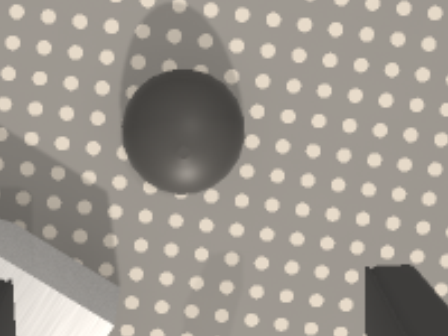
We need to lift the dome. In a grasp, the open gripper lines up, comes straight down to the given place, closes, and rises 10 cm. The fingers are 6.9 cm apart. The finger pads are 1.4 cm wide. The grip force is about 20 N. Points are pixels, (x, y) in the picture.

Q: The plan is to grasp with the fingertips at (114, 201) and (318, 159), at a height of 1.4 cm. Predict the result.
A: It slips out of the fingers as they lift.
